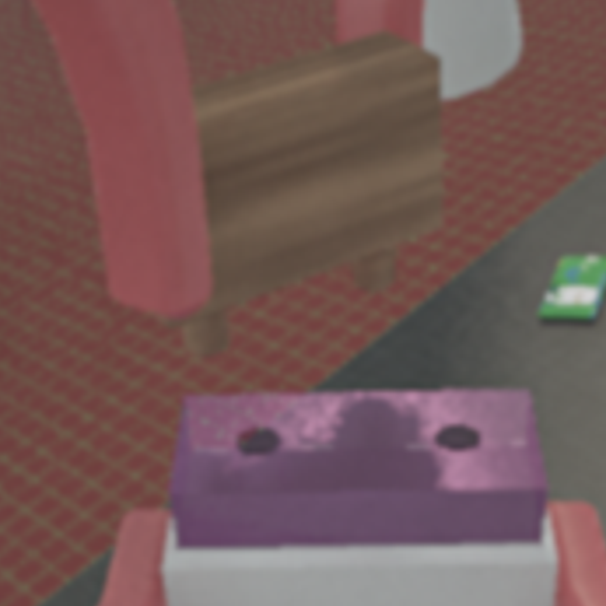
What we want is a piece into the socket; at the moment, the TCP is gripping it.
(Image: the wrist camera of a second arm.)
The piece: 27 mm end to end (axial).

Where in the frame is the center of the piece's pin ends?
(294, 314)

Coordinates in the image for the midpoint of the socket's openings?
(357, 439)

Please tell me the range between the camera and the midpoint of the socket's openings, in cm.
14.6 cm

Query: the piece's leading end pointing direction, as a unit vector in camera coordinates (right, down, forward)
[0.06, 0.78, 0.62]

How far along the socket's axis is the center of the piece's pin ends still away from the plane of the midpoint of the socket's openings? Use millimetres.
9.3 mm

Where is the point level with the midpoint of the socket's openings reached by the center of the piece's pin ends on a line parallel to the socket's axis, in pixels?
(297, 382)

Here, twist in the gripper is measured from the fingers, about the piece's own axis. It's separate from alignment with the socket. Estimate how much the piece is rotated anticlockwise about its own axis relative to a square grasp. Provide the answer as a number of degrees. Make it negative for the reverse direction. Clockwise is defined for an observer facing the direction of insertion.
-26

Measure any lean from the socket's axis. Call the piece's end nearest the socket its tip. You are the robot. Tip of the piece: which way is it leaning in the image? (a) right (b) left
a

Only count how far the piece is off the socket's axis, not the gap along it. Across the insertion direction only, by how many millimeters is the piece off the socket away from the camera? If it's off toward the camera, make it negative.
+11.6 mm

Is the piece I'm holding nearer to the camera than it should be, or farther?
It's farther than it should be.

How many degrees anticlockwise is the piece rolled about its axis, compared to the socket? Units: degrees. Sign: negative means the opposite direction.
33

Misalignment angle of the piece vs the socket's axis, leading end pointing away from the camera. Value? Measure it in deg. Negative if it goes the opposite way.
0

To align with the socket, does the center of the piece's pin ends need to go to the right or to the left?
right

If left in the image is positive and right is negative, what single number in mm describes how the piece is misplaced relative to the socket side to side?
+6.7 mm
